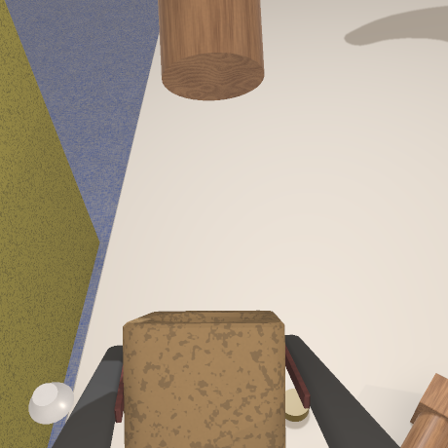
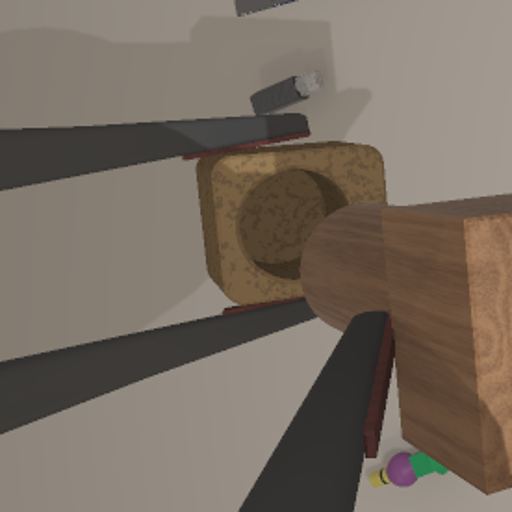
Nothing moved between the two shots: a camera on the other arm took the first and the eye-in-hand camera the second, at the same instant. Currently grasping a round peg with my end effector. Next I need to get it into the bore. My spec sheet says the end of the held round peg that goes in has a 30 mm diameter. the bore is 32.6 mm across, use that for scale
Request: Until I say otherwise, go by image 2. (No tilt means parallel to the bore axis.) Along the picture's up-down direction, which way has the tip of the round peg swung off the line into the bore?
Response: Downward
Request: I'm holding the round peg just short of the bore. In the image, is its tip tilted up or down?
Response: Down
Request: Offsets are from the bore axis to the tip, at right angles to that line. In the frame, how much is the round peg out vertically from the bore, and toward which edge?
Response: 2.1 mm, toward the bottom edge
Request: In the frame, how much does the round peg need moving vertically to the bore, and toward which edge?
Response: 2.1 mm, toward the top edge
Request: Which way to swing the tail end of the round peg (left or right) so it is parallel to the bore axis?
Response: left
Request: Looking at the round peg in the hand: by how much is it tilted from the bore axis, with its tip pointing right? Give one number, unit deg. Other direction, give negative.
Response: -3
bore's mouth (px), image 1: (208, 316)
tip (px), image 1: (213, 79)
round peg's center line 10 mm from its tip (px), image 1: (211, 45)
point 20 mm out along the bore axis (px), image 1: (207, 249)
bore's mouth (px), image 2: (298, 225)
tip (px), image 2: (366, 268)
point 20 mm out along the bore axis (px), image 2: (314, 233)
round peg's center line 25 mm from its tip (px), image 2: (407, 280)
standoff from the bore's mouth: 69.7 mm
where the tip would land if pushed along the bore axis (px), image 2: (298, 232)
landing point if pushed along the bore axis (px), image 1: (215, 316)
